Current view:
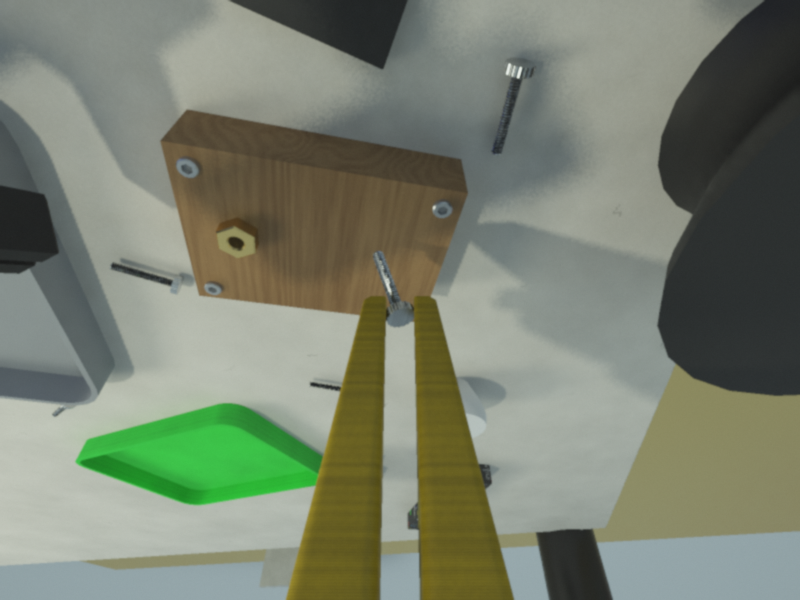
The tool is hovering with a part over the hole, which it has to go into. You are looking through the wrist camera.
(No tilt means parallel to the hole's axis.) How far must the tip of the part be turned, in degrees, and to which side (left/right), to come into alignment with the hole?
16 degrees, right
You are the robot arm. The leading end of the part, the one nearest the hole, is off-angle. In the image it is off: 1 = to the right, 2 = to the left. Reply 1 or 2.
2
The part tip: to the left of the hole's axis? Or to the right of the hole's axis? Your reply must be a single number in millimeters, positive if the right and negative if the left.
37
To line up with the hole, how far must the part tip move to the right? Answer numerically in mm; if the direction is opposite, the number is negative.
-37
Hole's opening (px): [235, 243]
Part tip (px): [377, 254]
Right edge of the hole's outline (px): [243, 245]
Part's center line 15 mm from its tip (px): [392, 294]
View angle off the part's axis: 45 degrees
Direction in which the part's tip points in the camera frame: [-0.28, -0.73, 0.62]
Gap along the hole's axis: 4 mm
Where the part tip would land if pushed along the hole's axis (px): [378, 245]
